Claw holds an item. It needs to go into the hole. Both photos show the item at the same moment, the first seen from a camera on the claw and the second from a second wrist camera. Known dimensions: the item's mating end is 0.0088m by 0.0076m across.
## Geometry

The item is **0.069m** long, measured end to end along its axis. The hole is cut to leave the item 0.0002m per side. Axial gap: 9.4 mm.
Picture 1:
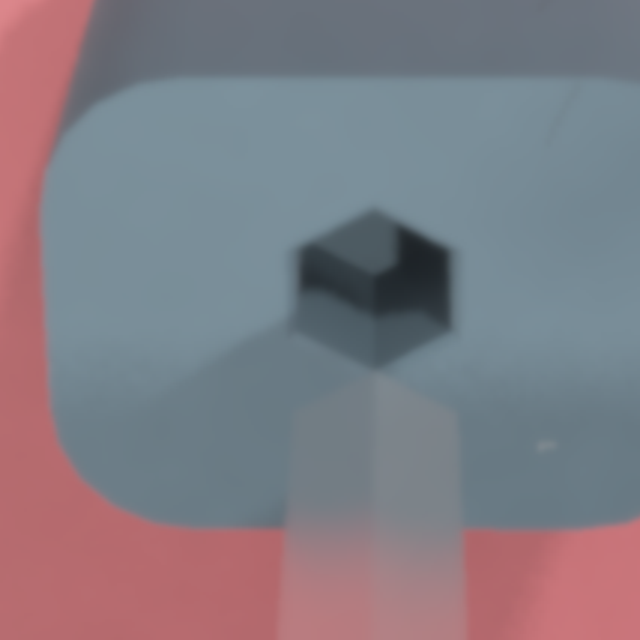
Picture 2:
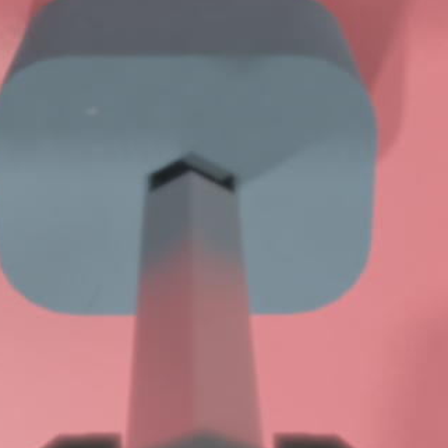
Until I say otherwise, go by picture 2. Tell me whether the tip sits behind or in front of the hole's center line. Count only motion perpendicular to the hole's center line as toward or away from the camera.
in front
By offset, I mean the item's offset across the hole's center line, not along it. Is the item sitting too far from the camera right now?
No
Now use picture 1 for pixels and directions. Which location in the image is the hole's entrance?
(374, 295)
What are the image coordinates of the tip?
(375, 447)
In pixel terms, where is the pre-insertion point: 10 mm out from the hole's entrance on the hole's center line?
(373, 401)
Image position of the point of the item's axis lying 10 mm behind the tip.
(373, 574)
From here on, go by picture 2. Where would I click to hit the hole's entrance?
(191, 200)
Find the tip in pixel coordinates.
(190, 217)
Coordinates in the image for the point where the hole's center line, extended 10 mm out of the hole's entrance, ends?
(191, 251)
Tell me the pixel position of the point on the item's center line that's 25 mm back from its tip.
(193, 393)
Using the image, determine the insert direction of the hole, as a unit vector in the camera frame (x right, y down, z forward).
[0.00, -0.35, 0.94]
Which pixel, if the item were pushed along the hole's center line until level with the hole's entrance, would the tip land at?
(190, 171)
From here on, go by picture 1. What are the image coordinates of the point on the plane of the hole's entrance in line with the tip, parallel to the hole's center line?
(375, 345)
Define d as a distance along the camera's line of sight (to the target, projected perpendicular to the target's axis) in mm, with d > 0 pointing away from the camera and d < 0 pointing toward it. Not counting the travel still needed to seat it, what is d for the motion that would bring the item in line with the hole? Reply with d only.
-2.8
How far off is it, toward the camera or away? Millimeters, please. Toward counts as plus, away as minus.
-2.8 mm
